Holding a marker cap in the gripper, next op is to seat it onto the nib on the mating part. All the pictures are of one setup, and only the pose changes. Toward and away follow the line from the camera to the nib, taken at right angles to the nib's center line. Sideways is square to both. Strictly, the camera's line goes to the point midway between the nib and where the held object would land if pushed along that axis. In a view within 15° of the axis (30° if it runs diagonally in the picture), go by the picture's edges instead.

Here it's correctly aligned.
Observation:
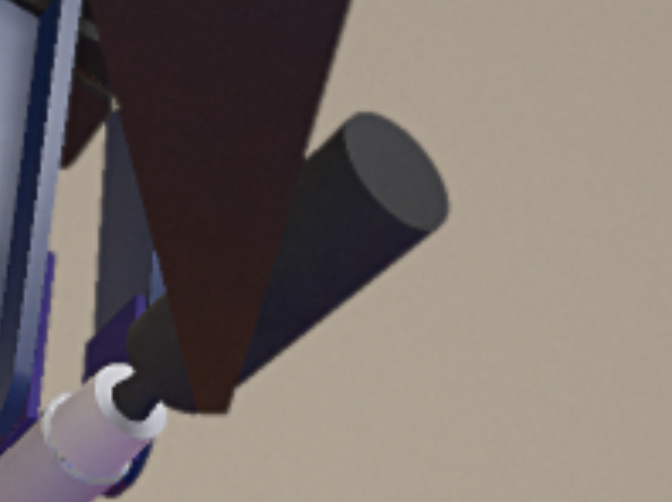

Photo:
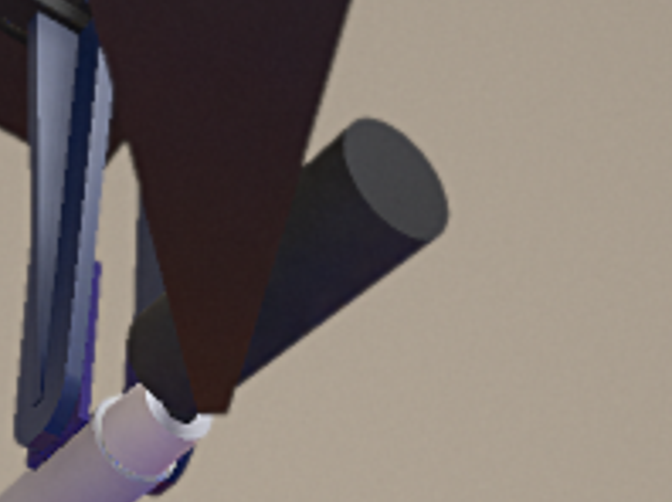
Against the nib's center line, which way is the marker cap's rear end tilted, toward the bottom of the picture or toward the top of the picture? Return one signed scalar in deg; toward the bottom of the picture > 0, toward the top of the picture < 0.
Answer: +1
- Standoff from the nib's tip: 6.6 mm

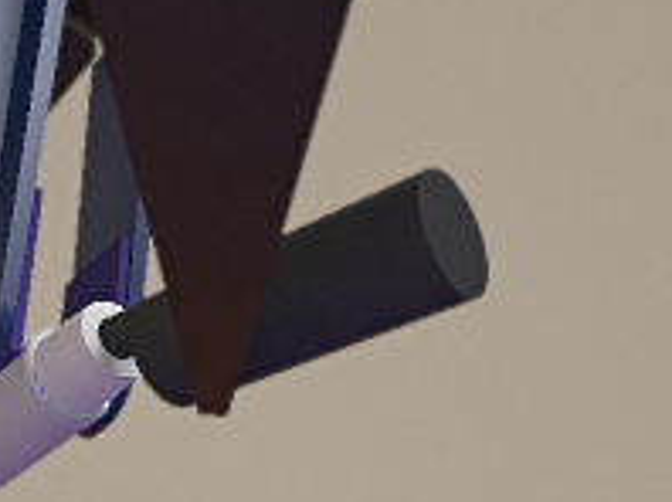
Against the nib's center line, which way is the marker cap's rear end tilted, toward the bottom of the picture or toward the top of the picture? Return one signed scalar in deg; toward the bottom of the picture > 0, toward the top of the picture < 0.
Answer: +11
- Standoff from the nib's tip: 2.6 mm
